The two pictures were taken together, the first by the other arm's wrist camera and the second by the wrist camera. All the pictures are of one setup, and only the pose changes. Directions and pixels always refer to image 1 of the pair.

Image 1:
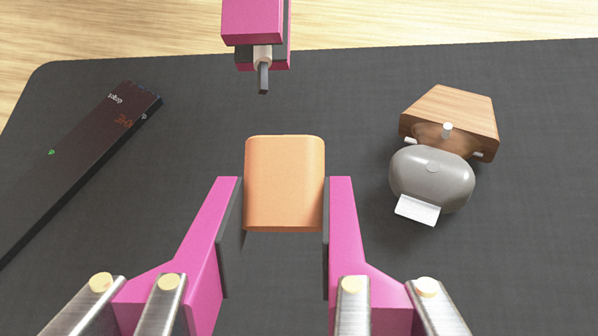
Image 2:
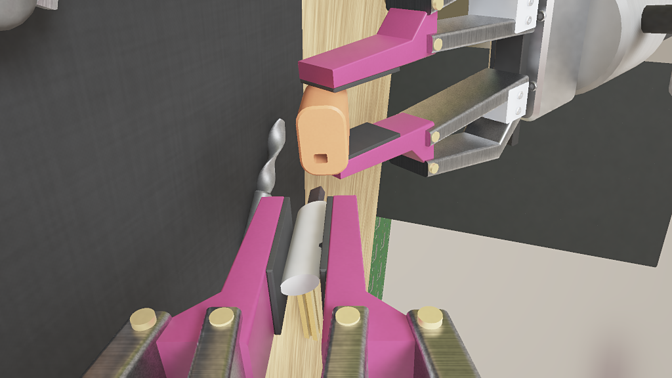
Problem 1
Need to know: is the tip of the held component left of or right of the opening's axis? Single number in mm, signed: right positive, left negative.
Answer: -2.4
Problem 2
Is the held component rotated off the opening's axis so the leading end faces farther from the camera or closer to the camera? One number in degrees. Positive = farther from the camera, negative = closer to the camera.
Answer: -3
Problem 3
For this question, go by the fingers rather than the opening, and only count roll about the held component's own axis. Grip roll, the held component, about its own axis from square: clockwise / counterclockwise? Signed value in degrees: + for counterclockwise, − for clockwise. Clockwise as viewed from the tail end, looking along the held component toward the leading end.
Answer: 25
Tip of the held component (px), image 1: (262, 92)
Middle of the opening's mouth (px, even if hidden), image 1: (268, 143)
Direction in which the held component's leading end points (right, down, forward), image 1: [0.03, 0.96, -0.29]

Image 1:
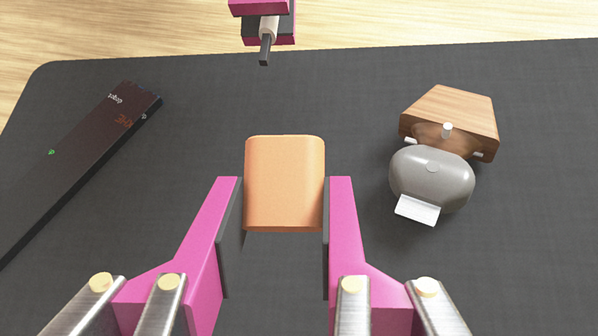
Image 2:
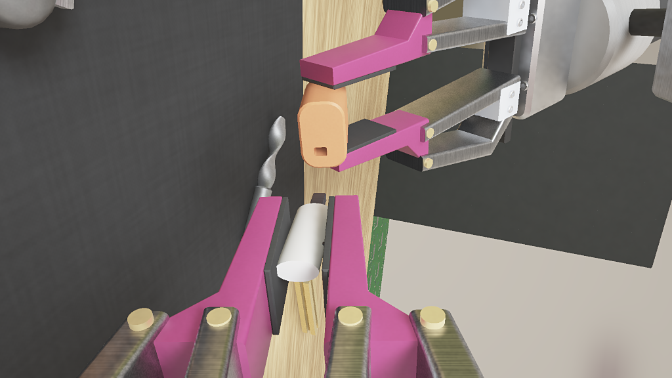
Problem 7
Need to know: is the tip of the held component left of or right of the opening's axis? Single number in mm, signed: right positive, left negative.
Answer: -2.7
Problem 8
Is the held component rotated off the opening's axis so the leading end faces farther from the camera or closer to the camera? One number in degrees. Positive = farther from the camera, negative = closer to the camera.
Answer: -3
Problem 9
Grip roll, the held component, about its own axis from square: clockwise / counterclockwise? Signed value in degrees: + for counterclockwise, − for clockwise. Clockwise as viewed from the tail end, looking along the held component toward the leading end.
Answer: 0
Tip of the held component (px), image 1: (263, 63)
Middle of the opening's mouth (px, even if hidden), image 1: (268, 143)
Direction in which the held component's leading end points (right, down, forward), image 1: [-0.11, 0.95, -0.29]

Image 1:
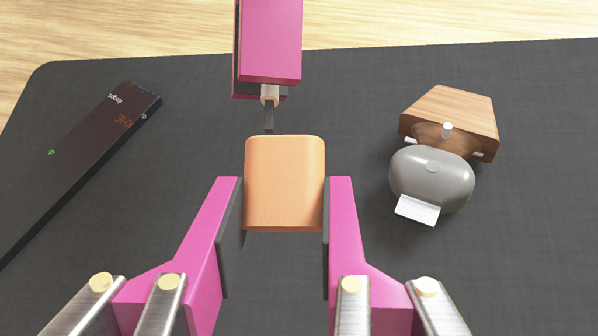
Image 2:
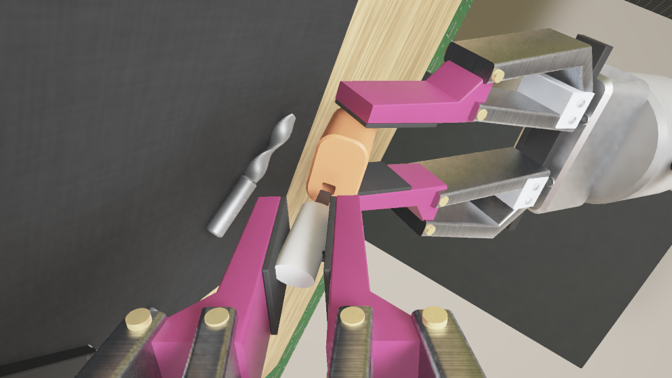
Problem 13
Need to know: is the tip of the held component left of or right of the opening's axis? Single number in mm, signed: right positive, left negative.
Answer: 0.0
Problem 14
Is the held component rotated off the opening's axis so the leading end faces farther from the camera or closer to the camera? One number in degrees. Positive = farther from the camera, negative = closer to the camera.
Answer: 0
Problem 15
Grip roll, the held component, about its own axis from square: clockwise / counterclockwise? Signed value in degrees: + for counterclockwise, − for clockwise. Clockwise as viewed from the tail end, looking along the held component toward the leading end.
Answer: -18
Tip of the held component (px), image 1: (268, 131)
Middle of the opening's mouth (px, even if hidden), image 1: (268, 143)
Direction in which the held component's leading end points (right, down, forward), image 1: [-0.01, 0.97, -0.25]

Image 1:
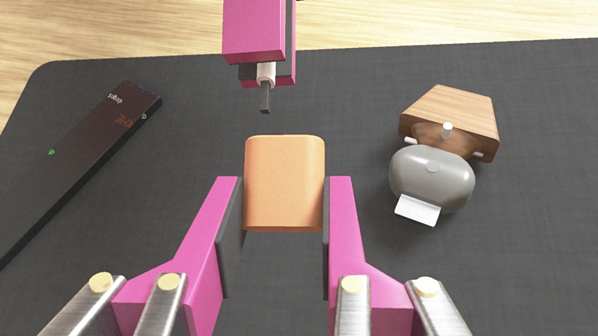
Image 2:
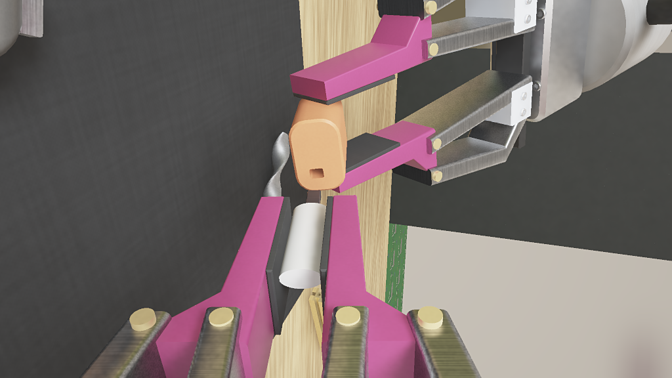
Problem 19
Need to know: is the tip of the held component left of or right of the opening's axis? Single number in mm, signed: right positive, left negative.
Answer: -1.5
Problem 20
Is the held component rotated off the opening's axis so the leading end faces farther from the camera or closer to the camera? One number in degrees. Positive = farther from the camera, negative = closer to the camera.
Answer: 0
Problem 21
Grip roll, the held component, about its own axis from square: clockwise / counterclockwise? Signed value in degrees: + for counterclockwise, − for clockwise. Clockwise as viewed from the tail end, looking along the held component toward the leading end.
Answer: 0
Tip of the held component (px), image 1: (264, 111)
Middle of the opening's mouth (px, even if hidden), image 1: (268, 143)
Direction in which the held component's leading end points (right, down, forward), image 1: [-0.02, 0.97, -0.24]

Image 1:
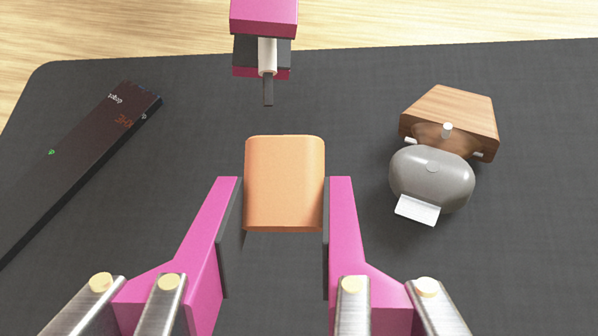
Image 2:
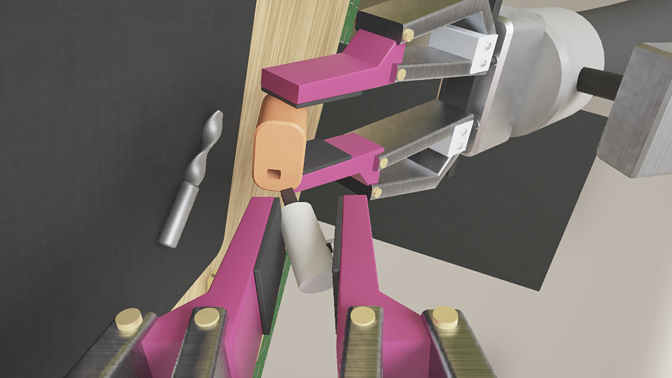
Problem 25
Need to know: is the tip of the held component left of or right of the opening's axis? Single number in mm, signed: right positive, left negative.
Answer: -0.5
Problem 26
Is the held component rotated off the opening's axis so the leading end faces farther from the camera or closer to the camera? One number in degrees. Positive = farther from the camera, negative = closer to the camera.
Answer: 13
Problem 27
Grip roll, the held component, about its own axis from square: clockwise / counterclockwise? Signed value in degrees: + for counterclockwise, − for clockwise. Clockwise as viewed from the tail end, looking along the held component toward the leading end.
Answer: 5
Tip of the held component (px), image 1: (268, 105)
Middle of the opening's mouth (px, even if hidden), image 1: (268, 143)
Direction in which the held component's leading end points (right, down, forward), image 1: [0.01, 1.00, -0.01]
